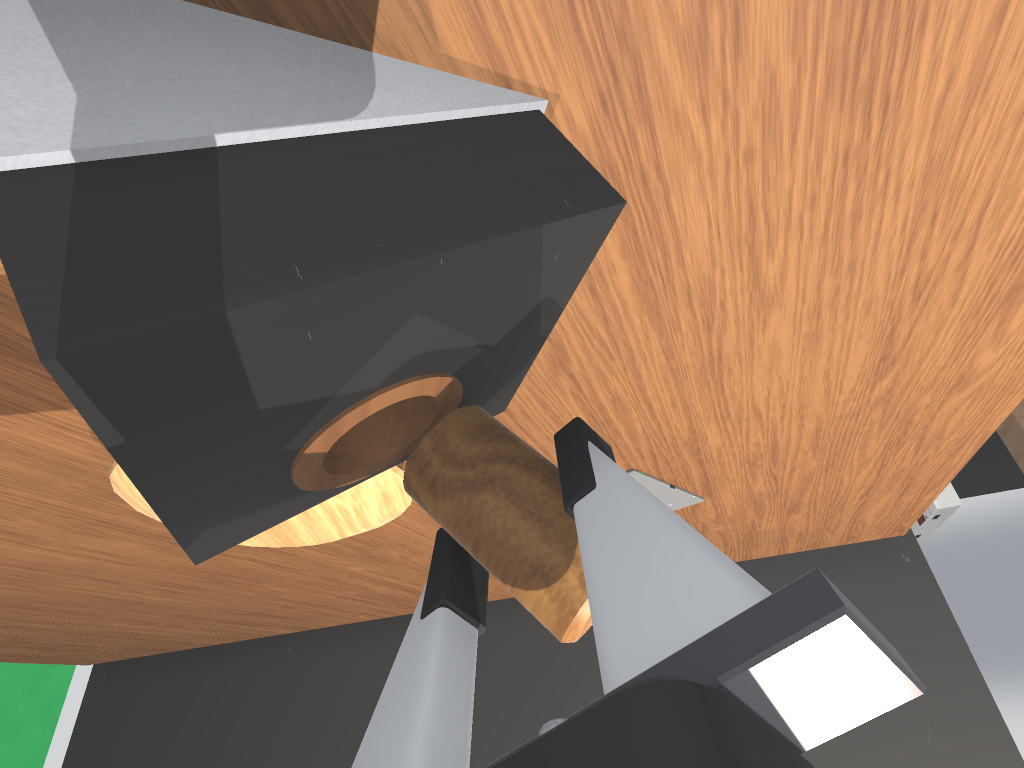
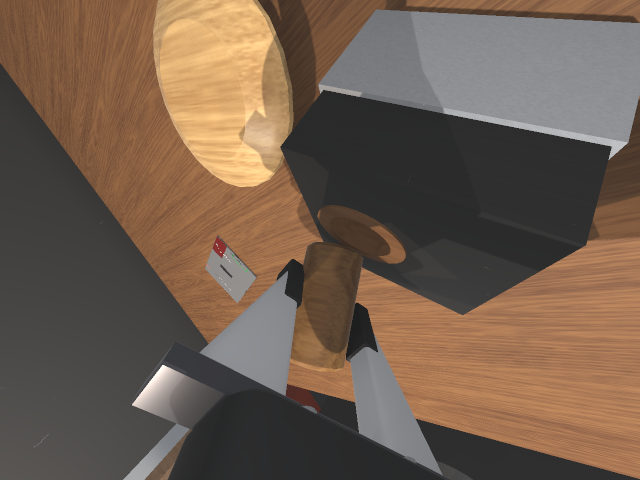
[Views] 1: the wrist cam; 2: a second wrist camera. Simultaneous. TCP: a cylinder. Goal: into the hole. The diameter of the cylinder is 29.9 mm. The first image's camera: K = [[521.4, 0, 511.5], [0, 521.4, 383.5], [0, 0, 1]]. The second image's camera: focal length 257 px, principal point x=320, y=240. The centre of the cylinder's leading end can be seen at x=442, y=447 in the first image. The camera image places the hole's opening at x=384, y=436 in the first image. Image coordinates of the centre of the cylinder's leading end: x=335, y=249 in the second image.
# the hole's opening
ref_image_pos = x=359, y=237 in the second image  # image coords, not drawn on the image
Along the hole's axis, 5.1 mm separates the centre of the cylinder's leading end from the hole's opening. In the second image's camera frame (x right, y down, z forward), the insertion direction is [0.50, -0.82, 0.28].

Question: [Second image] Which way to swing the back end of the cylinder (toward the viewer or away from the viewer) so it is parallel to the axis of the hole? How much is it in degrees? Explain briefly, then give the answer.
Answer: If it were straight, the cylinder would be seen about 74° from end-on
It's seen about 77° from end-on
Its back end leans 77 - 74 = 3° away from the viewer, so its tip points toward the viewer
Final answer: 3 degrees toward
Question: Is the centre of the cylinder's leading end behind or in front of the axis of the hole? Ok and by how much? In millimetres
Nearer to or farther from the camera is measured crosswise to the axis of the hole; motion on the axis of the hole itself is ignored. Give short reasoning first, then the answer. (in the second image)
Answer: The second image: tip at x=335, y=249, hole at x=359, y=237
The first image: tip at x=442, y=447, hole at x=384, y=436
Let g be the gap along the axis, d the offset away from the second image's camera, and s the offset to the right in the second image
s ≈ -6.9 mm
In the second image it looks 11.5 mm out along the axis: 0.93 g + 0.36 d + 0.01 s = 11.5
In the first image it looks 11.3 mm across the axis (right is positive): 0.82 d + 0.58 s = 11.3
Solving: g = 5.2 mm, d = 18.7 mm
Final answer: 18.7 mm behind
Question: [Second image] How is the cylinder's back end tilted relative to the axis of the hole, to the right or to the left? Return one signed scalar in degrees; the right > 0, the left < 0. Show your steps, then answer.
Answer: Tip at x=335, y=249
50 mm back along its center line: x=314, y=349
If it were straight, that would be at x=284, y=337
The difference has a component of 32.7 px to the right
At about 2.12 px/mm, that's 32.7 / 2.12 = 15.4 mm
Its back end leans asin(15.4 / 50) = 18° that way, so its tip points to the left
Final answer: 18
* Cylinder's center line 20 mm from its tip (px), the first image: x=495, y=493
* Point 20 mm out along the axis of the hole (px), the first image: x=428, y=506
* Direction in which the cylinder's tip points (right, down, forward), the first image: [-0.73, -0.53, 0.43]
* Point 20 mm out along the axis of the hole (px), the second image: x=337, y=274
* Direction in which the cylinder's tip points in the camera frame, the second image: [0.21, -0.95, 0.24]
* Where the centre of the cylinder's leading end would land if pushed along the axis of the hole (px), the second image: x=340, y=241
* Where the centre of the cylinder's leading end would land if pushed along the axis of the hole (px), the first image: x=432, y=432
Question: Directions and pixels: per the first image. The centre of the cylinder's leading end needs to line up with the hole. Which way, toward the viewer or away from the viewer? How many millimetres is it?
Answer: 17.0 mm toward
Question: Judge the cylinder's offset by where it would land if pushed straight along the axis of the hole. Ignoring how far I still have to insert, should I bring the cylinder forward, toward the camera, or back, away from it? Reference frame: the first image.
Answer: I should bring it forward.
